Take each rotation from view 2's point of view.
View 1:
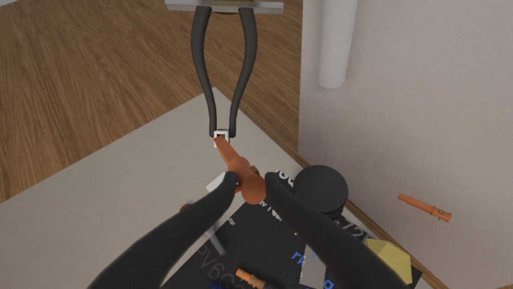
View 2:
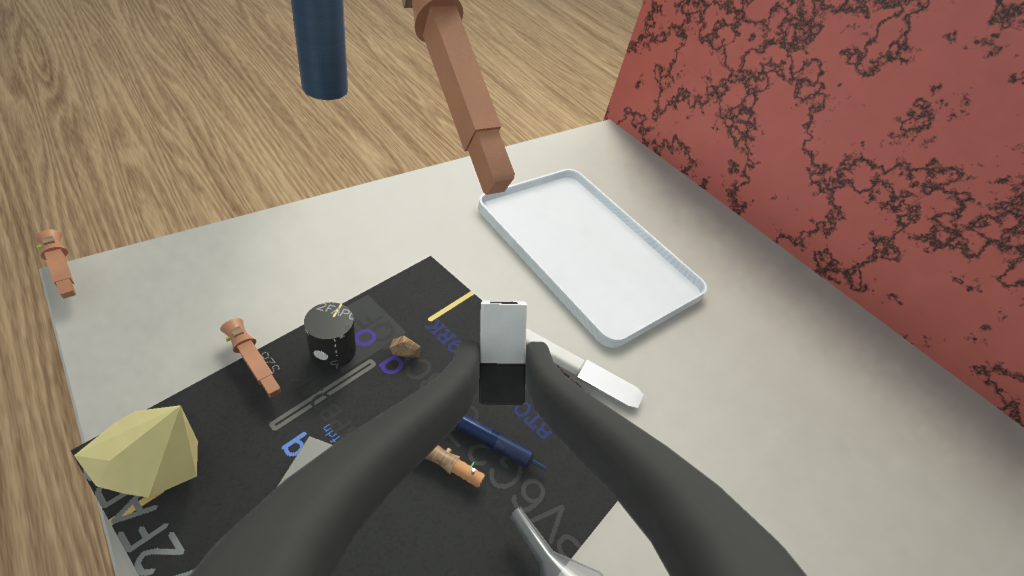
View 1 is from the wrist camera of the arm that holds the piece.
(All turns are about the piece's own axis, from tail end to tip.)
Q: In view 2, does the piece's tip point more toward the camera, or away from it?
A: toward

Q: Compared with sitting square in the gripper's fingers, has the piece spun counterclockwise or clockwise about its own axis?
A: clockwise
